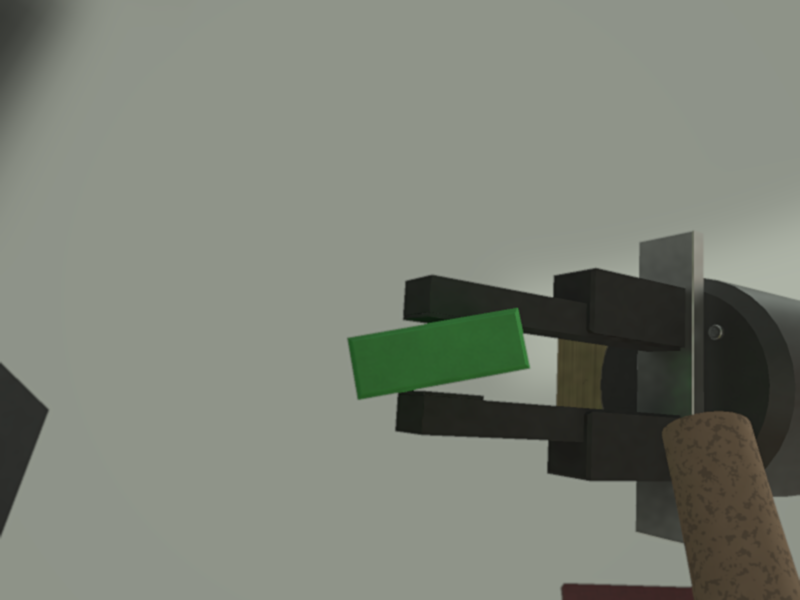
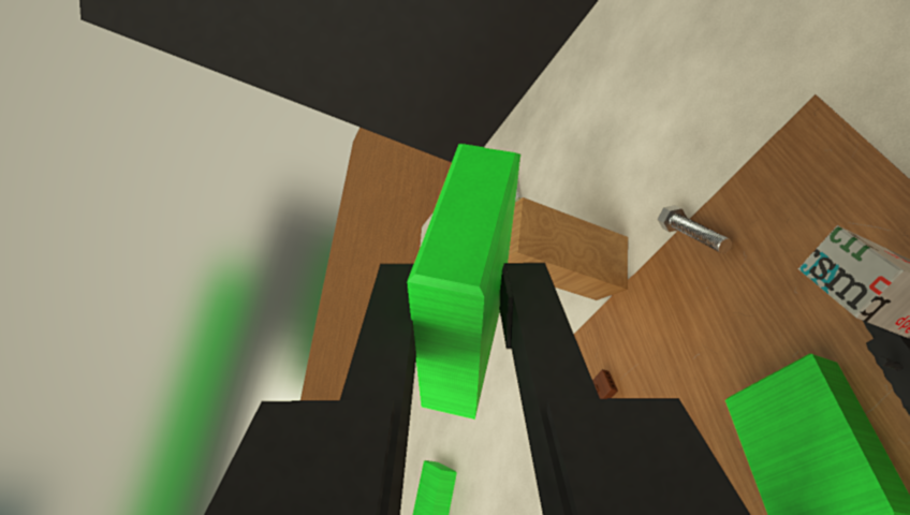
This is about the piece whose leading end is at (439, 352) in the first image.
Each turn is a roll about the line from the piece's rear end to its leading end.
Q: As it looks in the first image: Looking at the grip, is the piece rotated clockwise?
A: No
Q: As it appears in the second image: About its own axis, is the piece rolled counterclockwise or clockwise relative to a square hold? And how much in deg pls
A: Clockwise, 14 degrees
